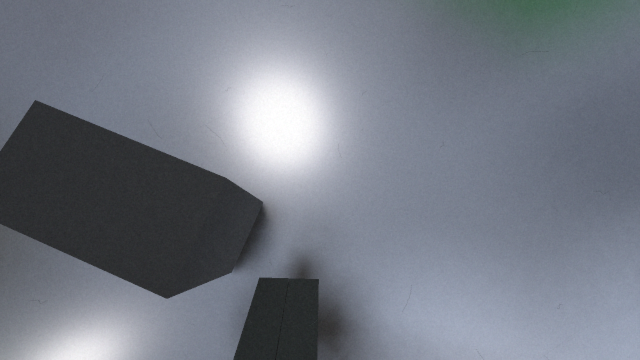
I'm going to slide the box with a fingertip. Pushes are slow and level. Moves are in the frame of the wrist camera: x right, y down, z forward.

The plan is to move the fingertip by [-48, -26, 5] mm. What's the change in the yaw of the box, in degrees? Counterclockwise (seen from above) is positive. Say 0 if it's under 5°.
0

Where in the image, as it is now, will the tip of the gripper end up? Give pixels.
[161, 217]

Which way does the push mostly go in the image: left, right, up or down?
left

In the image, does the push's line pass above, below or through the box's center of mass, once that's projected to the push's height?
Through it
